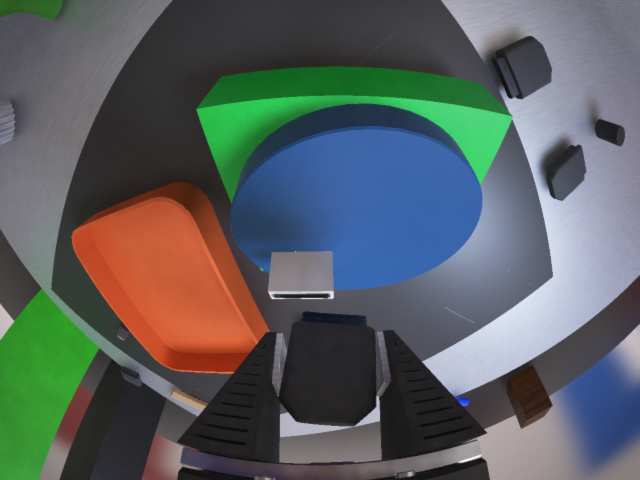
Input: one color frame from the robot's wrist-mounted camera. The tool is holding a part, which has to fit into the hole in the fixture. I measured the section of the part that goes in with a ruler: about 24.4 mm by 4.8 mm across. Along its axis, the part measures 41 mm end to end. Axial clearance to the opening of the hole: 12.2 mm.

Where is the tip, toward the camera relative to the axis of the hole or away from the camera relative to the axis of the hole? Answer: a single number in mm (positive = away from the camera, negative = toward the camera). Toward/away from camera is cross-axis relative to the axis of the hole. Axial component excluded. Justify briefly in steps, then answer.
Tip at (334, 316), hole at (301, 295)
Gap along the axis ≈ 12.2 mm
Pushed straight in, it lands at (333, 287)
Its miss has a component of 8.2 px toward the camera
Scale that way ≈ 0.93 px/mm
Offset = 8.2 / 0.93 = 8.8 mm
So: -8.8
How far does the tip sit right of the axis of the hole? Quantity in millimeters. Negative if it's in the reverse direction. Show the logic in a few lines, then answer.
Tip at (334, 316), hole at (301, 295)
Gap along the axis ≈ 12.2 mm
Pushed straight in, it lands at (333, 287)
Its miss has a component of 32.2 px right
Scale that way ≈ 2.42 px/mm
Offset = 32.2 / 2.42 = 13.3 mm
So: 13.3
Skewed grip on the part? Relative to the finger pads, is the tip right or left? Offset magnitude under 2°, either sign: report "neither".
Right
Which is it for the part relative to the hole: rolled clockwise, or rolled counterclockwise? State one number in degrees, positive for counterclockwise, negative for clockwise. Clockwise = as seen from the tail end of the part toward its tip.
-1
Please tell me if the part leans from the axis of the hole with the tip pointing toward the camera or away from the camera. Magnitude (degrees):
Away, 17°
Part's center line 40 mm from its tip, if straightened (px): (336, 422)
